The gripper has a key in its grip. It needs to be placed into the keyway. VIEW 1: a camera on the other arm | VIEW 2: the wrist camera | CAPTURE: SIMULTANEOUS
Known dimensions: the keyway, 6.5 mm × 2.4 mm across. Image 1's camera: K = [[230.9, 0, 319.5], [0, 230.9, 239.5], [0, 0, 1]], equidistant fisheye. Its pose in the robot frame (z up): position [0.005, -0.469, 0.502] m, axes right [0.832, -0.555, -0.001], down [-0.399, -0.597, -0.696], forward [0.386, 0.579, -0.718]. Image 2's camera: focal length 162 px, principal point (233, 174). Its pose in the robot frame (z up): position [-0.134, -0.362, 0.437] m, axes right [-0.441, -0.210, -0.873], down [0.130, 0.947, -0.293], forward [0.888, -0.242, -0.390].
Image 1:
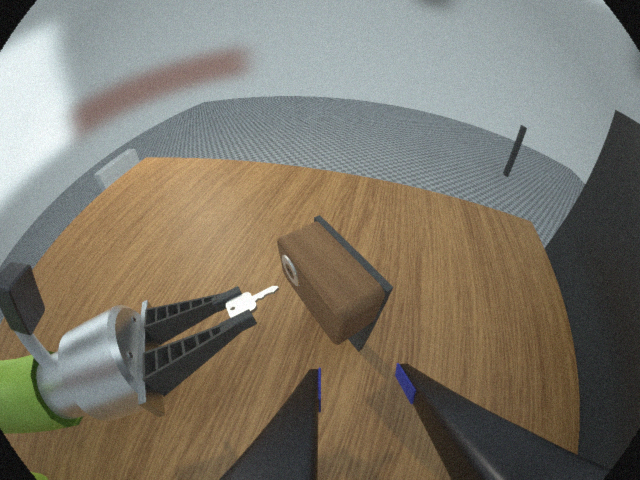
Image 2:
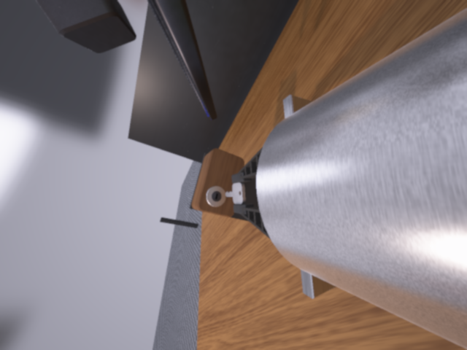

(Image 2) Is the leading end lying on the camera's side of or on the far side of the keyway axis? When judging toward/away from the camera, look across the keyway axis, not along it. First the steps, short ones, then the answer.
Image 2: leading end at (226, 194), keyway at (216, 196)
Image 1: leading end at (278, 287), keyway at (289, 271)
Let g be the gap along the axis, d the offset away from image 2's camera, and s the offset downward in image 2
s ≈ -1.9 mm
In image 2 it looks 10.3 mm out along the axis: 0.35 g + 0.94 d + 0.01 s = 10.3
In image 1 it looks 12.2 mm out along the axis: 0.98 g + 0.13 d + 0.17 s = 12.2
Solving: g = 11.9 mm, d = 6.5 mm
So: Far side

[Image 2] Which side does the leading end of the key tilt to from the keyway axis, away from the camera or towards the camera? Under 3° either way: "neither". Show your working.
If it were straight, the key would be seen about 24° from end-on
It's seen about 24° from end-on
Its back end leans 24 - 24 = 0°
So: neither
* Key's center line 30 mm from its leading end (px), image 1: (239, 307)
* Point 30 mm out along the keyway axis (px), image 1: (250, 290)
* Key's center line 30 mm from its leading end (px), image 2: (239, 193)
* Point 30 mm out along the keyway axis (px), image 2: (227, 195)
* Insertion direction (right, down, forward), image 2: [-0.44, 0.13, 0.89]
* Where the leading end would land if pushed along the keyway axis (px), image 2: (222, 194)
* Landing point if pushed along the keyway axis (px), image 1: (293, 279)

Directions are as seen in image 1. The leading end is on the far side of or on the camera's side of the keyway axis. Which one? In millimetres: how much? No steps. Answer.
Far side, 2.8 mm

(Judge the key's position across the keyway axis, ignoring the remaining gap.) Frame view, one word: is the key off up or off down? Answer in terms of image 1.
down

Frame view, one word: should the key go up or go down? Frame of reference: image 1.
up
